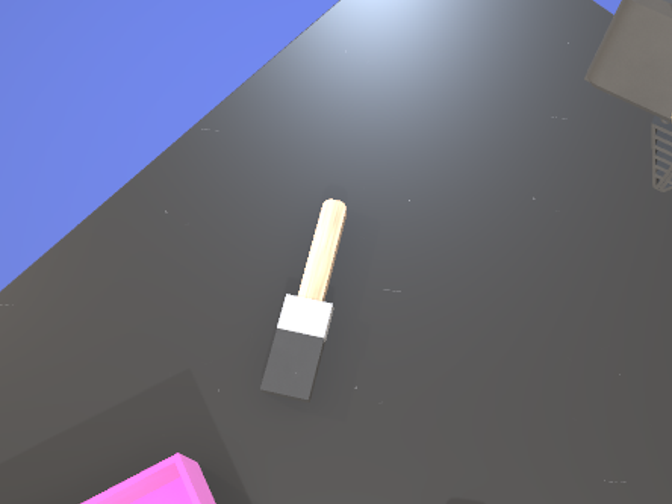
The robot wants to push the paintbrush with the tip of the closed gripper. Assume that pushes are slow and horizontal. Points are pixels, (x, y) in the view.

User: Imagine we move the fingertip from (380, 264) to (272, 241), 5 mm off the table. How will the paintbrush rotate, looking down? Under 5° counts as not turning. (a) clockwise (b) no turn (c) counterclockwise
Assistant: c
